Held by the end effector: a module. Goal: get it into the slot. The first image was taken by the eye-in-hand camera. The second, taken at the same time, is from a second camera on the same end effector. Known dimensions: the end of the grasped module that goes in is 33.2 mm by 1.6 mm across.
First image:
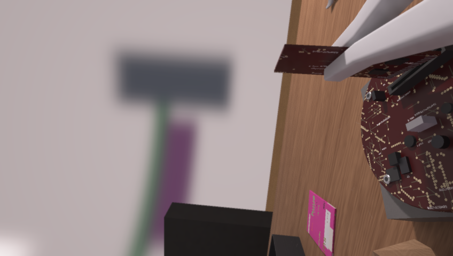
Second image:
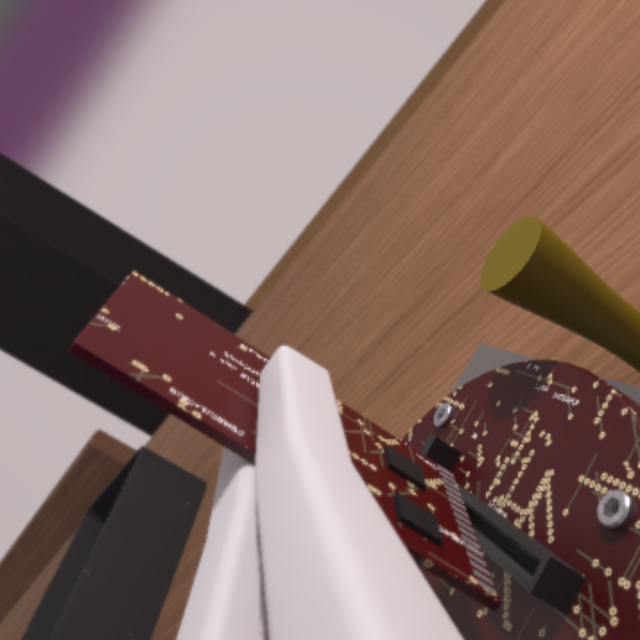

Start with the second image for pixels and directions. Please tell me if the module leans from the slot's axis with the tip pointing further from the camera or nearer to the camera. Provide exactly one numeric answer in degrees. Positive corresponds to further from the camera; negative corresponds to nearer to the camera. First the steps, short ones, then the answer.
If it were straight, the module would be seen about 58° from end-on
It's seen about 60° from end-on
Its tail end leans 60 - 58 = 2° further from the camera, so its tip points nearer to the camera
Answer: -2

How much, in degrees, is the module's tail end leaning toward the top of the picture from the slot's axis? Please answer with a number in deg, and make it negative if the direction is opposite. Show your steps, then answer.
Tip at x=471, y=533
50 mm back along its center line: x=214, y=373
If it were straight, that would be at x=213, y=378
The difference has a component of 5.6 px toward the top of the picture
At about 6.67 px/mm, that's 5.6 / 6.67 = 0.8 mm
Its tail end leans asin(0.8 / 50) = 1° that way, so its tip points toward the bottom of the picture
Answer: +1

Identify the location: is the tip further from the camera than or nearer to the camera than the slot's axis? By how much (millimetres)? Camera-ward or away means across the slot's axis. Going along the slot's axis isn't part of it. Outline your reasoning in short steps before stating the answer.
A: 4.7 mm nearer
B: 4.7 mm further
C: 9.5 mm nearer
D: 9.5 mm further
The second image: tip at x=471, y=533, slot at x=481, y=526
The first image: tip at x=412, y=67, slot at x=411, y=71
Let g be the gap along the axis, d the offset away from the second image's camera, and s the offset downward in the second image
s ≈ 1.9 mm
In the second image it looks 0.8 mm out along the axis: 0.85 g + 0.53 d = 0.8
In the first image it looks -2.2 mm across the axis (down is positive): 0.74 d + 0.68 s = -2.2
Solving: g = 3.9 mm, d = -4.7 mm
Answer: A

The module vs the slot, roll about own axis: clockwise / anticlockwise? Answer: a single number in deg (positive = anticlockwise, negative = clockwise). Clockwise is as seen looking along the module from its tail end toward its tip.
-19

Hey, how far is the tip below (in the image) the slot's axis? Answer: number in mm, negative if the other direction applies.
+1.9

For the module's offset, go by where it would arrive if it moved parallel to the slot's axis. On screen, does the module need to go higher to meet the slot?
Yes

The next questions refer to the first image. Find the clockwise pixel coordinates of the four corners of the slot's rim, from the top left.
x=390, y=87, x=439, y=46, x=440, y=50, x=390, y=90

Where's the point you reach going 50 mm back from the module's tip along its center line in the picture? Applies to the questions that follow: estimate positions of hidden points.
x=315, y=62

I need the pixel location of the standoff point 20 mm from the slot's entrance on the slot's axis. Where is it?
x=374, y=69

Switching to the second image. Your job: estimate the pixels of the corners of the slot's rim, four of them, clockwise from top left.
x=444, y=488, x=537, y=562, x=529, y=576, x=438, y=498

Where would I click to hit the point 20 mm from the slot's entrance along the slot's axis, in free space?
x=387, y=469

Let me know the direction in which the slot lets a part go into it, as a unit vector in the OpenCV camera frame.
[0.83, 0.54, 0.16]

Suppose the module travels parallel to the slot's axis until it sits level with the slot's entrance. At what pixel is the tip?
x=490, y=545

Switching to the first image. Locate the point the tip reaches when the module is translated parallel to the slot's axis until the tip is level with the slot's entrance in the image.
x=419, y=67

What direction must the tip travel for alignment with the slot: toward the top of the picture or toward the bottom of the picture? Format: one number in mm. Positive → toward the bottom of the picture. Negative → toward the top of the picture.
+2.2
